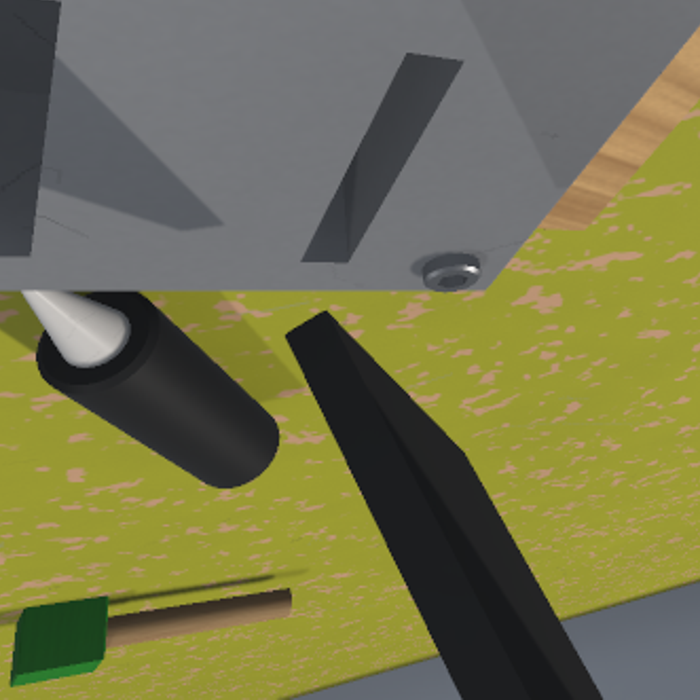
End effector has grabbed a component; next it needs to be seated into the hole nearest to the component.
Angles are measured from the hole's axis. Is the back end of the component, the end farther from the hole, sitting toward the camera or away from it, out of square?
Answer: Toward the camera

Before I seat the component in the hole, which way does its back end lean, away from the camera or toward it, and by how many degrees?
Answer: Toward the camera, by 10 degrees.

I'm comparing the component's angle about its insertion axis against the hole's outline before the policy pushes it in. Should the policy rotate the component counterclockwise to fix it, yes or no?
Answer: No.

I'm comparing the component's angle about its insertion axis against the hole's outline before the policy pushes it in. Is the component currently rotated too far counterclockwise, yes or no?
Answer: Yes.

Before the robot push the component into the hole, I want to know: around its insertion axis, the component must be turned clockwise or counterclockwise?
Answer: Clockwise

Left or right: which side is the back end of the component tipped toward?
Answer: Right

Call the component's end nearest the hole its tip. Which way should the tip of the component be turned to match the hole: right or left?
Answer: Right

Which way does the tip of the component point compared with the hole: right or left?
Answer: Left
